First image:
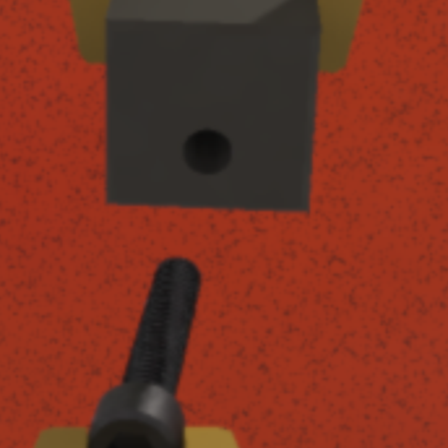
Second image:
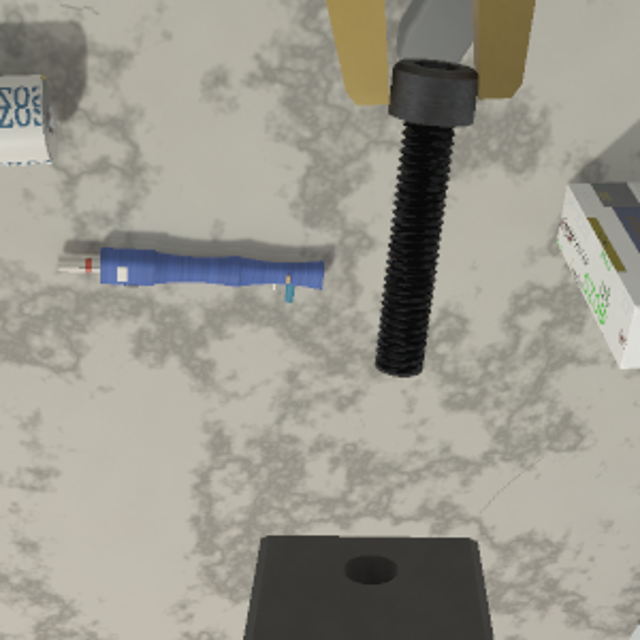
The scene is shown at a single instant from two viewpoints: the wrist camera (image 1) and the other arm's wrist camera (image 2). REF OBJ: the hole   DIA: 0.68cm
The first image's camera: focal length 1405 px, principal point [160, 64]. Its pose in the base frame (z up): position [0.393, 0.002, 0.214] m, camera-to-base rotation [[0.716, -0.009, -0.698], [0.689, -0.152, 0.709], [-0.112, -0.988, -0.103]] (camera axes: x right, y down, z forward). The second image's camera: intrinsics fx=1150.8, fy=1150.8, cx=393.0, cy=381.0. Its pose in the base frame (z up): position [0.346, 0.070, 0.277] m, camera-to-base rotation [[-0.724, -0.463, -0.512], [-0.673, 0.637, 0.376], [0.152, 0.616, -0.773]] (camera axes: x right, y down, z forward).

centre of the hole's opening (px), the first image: [207, 152]
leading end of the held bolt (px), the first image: [178, 277]
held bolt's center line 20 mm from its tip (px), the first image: [154, 368]
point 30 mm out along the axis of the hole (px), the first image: [201, 265]
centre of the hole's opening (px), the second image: [370, 569]
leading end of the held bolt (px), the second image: [398, 367]
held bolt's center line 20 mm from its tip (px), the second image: [419, 203]
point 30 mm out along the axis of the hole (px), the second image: [376, 339]
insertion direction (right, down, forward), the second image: [-0.03, 0.92, 0.38]
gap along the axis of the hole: 24.7 mm
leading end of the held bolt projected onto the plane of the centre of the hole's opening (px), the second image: [392, 549]
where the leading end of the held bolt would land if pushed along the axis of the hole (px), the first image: [186, 183]
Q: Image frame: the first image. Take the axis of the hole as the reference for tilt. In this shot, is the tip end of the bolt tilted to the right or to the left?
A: It's tilted to the right.
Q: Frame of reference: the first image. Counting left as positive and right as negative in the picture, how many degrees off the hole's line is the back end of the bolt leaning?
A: 5°
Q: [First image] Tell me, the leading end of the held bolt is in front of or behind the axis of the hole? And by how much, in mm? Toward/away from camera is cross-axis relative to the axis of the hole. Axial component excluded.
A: behind, 5.0 mm
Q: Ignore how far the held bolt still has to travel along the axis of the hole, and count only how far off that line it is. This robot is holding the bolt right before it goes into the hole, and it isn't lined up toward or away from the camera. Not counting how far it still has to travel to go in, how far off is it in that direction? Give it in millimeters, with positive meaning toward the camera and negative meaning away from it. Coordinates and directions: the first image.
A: -5.0 mm
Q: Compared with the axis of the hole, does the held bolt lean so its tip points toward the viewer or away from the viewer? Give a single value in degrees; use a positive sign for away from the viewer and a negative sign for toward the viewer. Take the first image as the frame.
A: 1
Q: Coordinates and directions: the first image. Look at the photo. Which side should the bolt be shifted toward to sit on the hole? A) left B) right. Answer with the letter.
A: B
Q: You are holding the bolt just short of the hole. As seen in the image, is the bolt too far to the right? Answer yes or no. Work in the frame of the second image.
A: Yes
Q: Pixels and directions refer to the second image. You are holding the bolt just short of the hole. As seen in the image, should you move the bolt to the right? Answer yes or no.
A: No
